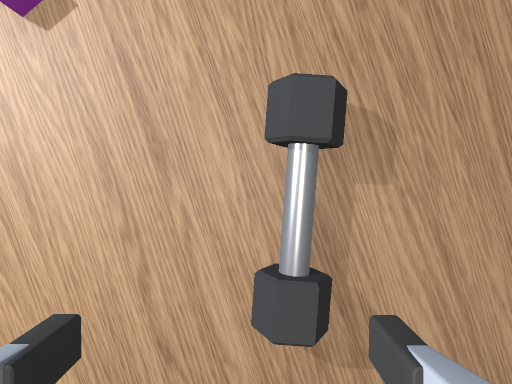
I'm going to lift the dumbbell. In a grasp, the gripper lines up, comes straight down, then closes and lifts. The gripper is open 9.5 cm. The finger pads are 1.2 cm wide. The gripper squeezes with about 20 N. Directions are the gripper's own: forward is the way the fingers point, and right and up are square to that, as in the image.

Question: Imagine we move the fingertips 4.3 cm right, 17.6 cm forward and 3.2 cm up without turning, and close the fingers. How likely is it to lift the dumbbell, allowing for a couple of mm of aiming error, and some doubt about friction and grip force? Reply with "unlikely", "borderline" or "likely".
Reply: likely

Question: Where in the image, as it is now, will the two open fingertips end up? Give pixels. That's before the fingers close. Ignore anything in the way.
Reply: (239, 203) and (350, 204)

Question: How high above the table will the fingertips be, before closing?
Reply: 0.3 cm
